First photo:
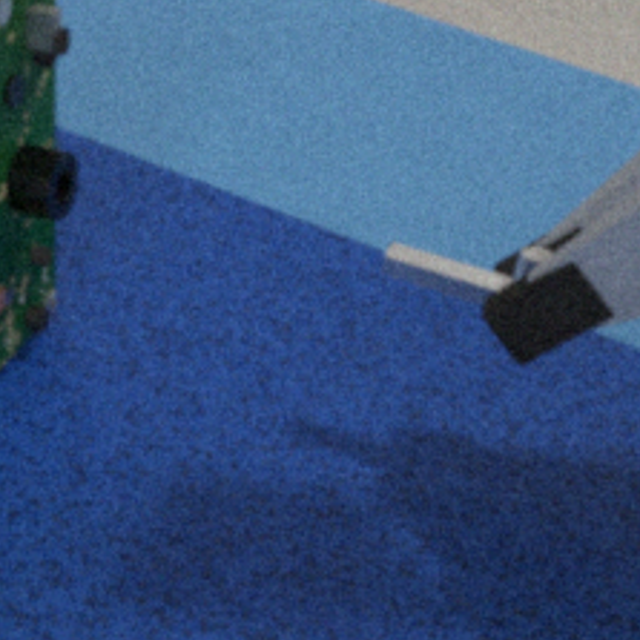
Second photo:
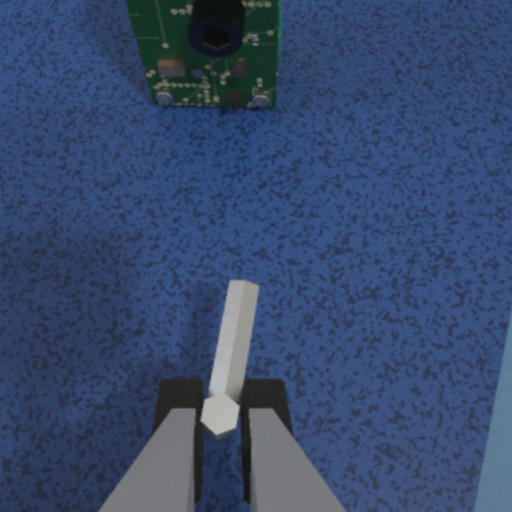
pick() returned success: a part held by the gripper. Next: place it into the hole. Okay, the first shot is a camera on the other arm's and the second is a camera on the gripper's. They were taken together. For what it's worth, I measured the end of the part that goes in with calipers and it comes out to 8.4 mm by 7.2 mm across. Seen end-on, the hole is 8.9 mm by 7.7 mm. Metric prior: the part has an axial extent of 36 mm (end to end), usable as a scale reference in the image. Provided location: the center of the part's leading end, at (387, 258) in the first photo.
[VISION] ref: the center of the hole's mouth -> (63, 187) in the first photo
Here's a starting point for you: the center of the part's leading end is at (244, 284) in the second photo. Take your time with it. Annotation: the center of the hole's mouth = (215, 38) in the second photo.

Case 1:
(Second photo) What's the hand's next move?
Tilt the part's tail end 5 degrees right and 3 degrees closer to the camera, pivoting on its tip. Turn it 4 degrees counterclockwise, as seen from its tail end. Move the part 14.8 mm left and 6.1 mm closer to the camera. Then guide it straight in.
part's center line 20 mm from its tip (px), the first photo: (474, 285)
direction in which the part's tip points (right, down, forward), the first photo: [-0.85, -0.31, 0.43]
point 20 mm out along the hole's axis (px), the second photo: (208, 90)
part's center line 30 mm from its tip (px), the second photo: (222, 410)
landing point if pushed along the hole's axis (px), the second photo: (262, 57)
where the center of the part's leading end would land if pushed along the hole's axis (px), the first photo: (89, 193)

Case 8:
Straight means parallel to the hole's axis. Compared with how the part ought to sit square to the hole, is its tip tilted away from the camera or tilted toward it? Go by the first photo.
Away from the camera

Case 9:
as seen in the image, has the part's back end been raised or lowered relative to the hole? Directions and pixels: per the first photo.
it's been lowered.

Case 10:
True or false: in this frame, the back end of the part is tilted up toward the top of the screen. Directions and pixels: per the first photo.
False
